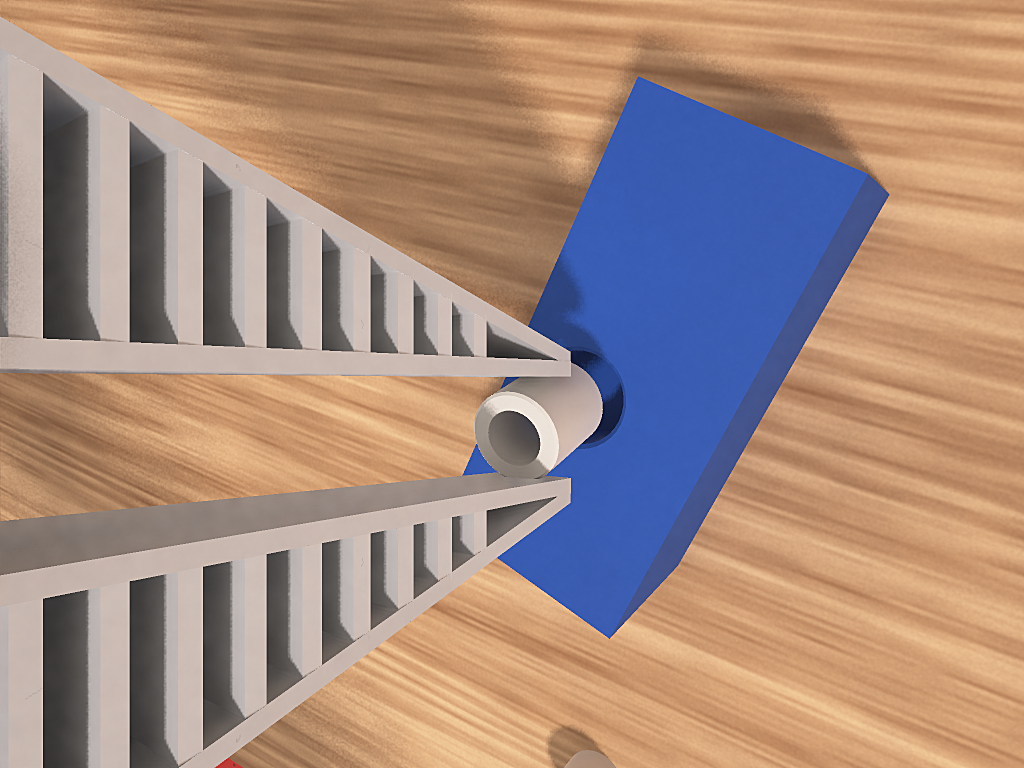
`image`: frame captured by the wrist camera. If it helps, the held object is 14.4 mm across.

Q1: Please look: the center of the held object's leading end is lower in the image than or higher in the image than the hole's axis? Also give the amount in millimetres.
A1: 0.2 mm higher
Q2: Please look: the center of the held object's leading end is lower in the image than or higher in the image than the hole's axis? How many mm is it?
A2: 0.2 mm higher
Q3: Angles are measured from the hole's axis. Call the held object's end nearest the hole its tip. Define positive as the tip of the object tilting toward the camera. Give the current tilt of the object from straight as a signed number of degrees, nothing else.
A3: 5
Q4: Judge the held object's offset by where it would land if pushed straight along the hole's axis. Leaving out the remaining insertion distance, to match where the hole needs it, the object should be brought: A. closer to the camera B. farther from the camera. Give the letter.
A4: B
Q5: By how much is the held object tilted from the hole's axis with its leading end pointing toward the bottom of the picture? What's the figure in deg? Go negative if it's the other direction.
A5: -10
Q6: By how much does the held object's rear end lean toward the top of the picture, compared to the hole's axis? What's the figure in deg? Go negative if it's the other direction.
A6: -10
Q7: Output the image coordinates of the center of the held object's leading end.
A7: (562, 401)
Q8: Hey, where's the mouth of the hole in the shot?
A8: (577, 398)
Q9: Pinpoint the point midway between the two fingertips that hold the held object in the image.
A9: (536, 425)
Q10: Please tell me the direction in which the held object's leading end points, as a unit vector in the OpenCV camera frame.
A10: [0.48, -0.31, 0.82]
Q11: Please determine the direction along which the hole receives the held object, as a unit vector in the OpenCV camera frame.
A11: [0.47, -0.13, 0.87]
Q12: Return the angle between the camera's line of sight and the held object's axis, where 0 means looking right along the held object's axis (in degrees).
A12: 33
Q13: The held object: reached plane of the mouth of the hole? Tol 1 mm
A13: No
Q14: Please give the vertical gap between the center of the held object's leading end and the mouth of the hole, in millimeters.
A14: 11.3
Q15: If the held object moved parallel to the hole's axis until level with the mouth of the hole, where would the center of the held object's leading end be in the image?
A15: (589, 392)
